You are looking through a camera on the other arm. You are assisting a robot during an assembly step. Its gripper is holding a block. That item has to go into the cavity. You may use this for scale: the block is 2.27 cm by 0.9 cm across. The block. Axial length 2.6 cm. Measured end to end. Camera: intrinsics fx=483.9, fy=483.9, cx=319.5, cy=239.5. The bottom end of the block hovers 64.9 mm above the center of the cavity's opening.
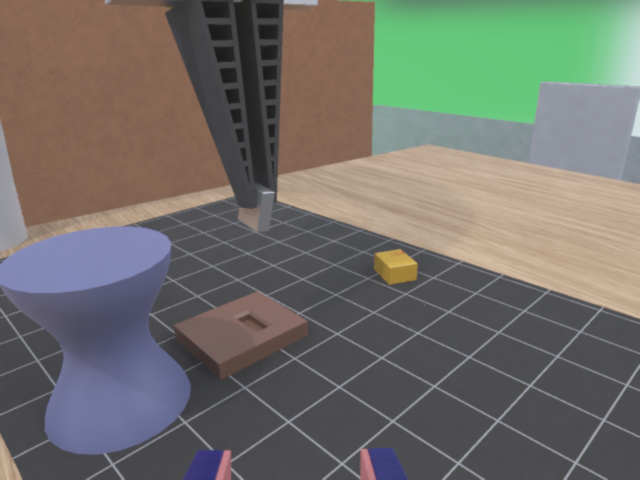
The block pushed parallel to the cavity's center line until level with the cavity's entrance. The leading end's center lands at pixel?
[259, 314]

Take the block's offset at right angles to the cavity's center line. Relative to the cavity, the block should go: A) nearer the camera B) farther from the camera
A

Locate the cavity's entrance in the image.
[252, 320]

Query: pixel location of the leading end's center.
[253, 225]

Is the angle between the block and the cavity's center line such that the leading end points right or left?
Left

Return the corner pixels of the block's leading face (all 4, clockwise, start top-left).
[238, 219], [249, 219], [267, 231], [257, 232]
